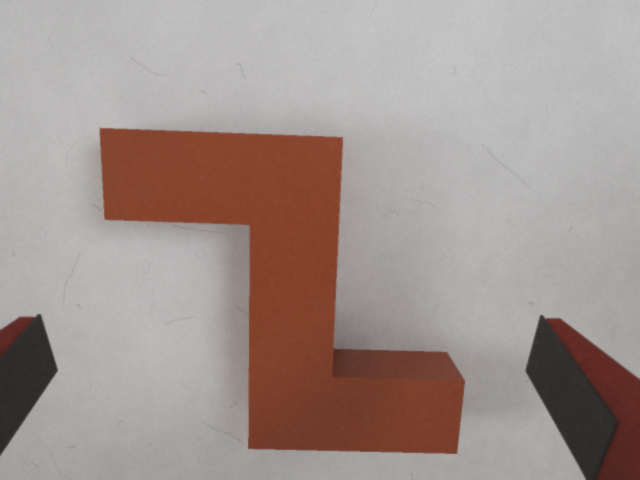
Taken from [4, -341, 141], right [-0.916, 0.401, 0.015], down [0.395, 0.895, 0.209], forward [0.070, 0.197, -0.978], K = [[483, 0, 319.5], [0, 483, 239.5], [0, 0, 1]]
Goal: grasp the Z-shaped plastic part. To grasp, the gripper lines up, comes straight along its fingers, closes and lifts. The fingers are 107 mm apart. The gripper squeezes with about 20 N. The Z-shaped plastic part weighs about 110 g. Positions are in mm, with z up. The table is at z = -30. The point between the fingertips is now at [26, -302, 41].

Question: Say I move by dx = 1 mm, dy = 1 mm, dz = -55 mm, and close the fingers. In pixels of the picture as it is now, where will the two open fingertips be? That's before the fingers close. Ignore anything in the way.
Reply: [137, 276] and [458, 277]

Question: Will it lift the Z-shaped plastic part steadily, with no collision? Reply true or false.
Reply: true
